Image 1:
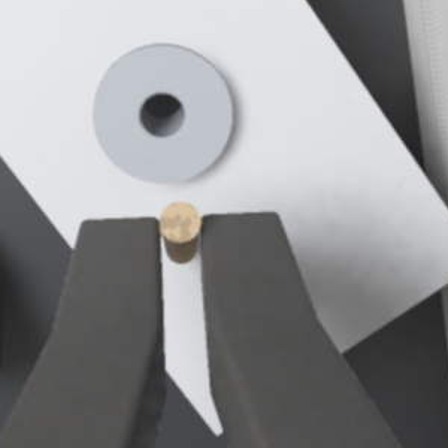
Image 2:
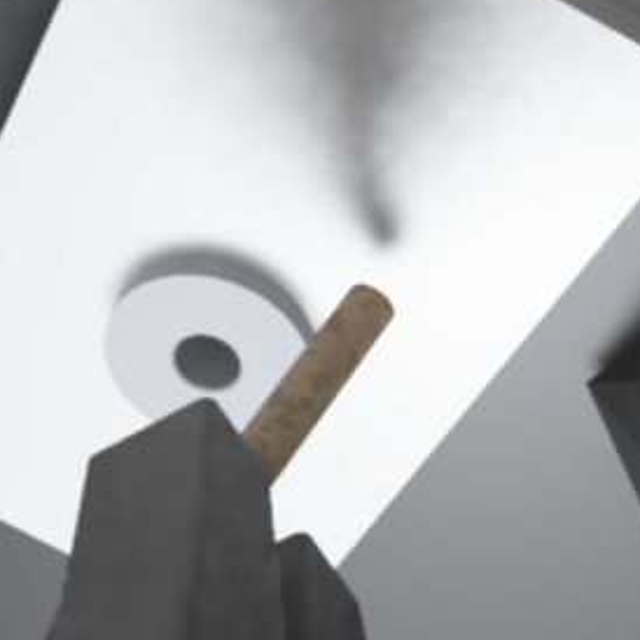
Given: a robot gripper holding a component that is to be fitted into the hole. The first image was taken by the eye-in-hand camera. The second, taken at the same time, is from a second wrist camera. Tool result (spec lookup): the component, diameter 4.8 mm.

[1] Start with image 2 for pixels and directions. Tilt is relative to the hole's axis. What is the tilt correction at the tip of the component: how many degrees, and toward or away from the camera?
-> 16.6° away from the camera
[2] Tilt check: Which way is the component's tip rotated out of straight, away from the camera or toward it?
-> The tip is rotated 16.6° toward the camera.
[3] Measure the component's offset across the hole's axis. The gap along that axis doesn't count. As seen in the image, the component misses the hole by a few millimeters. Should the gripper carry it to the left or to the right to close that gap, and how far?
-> To the left, 12.8 mm
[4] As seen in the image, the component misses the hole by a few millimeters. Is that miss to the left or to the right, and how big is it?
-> To the right, 12.8 mm
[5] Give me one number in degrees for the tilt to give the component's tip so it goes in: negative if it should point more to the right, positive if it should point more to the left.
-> +15.6°
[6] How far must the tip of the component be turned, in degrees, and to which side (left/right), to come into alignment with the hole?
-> 15.6 degrees, left
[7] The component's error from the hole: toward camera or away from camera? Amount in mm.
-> Toward camera, 15.6 mm.
